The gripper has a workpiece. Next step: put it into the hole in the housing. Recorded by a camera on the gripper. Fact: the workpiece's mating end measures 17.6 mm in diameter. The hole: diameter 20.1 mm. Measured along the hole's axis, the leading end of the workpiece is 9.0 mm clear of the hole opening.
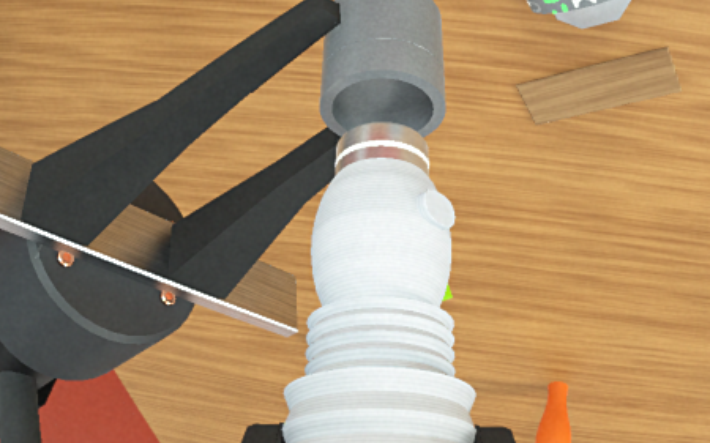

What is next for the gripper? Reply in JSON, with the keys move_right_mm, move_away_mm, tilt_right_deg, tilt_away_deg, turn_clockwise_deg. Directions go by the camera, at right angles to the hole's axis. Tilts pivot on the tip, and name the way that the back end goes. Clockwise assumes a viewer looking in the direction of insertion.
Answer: {"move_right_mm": 0.0, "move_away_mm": 0.0, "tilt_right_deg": 0, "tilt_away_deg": 0, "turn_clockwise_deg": 0}
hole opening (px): (382, 110)
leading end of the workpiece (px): (382, 147)
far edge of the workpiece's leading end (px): (382, 171)
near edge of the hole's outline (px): (382, 78)
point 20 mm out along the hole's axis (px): (381, 197)
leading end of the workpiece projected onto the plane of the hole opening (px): (382, 110)
